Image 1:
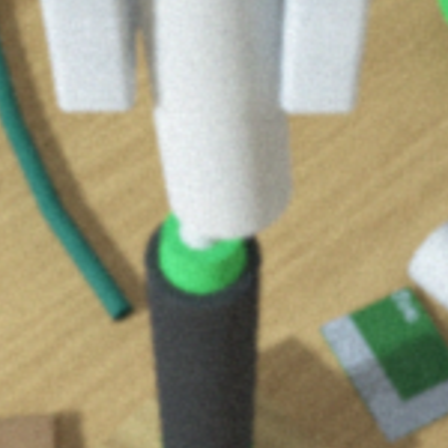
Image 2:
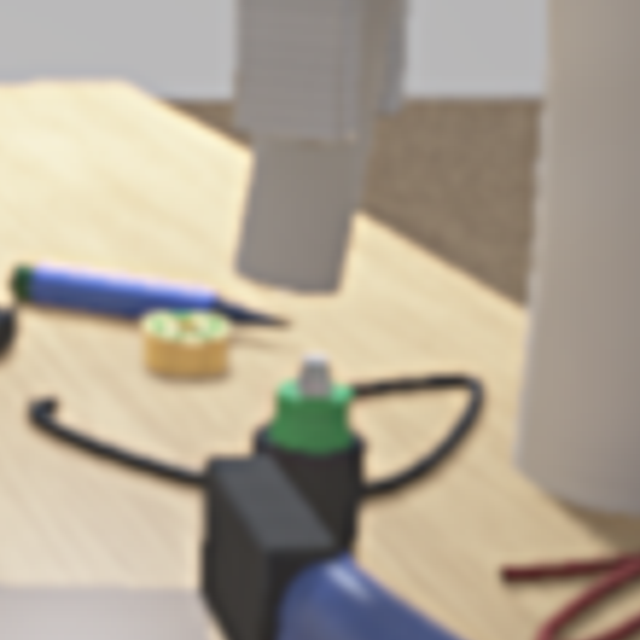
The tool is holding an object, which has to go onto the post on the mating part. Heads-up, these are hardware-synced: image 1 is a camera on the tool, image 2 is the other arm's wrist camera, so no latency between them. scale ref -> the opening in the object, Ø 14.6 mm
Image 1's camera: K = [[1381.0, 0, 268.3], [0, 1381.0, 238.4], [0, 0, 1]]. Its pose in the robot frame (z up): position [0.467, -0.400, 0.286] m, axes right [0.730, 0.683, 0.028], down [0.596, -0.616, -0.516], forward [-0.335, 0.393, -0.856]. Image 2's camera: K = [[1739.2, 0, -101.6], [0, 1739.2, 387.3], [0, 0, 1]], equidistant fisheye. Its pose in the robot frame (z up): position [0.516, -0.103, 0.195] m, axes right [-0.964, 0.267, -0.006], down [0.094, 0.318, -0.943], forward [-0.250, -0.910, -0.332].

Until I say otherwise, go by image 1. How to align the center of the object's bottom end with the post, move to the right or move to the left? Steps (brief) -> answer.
Lower end at (231, 190), post at (201, 212)
Gap along the axis ≈ 12.5 mm
Pushed straight on, it lands at (230, 237)
Its miss has a component of 28.6 px to the right
Scale that way ≈ 6.81 px/mm
Offset = 28.6 / 6.81 = 4.2 mm
Answer: Left

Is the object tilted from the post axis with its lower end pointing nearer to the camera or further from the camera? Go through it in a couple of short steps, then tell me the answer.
If it were straight, the object would be seen about 33° from end-on
It's seen about 39° from end-on
Its top leans 39 - 33 = 6° further from the camera, so its lower end points nearer to the camera
Answer: Nearer

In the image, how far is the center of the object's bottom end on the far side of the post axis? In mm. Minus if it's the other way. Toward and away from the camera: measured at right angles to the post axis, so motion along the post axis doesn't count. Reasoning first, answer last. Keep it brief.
Image 1: lower end at (231, 190), post at (201, 212)
Image 2: lower end at (286, 280), post at (316, 357)
Let g be the gap along the axis, d the offset away from image 1's camera, and s the offset to the right in image 1
s ≈ 4.2 mm
In image 1 it looks 2.9 mm out along the axis: 0.53 g + 0.85 d - 0.02 s = 2.9
In image 2 it looks 11.1 mm out along the axis: 0.95 g - 0.08 d - 0.3 s = 11.1
Solving: g = 12.6 mm, d = -4.4 mm
Answer: -4.4

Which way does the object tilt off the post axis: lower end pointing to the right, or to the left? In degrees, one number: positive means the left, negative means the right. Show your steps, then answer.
Lower end at (231, 190)
30 mm back along its center line: (212, 34)
If it were straight, that would be at (232, 53)
The difference has a component of 19.3 px to the left
At about 8.3 px/mm, that's 19.3 / 8.3 = 2.3 mm
Its top leans asin(2.3 / 30) = 4° that way, so its lower end points to the right
Answer: -4

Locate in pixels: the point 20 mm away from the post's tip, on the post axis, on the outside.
(200, 133)

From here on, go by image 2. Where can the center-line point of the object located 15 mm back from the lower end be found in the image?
(304, 183)

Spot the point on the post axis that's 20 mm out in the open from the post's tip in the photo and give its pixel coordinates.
(324, 230)

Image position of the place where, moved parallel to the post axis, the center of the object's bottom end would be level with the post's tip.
(281, 360)

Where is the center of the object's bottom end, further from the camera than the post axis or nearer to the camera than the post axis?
Nearer
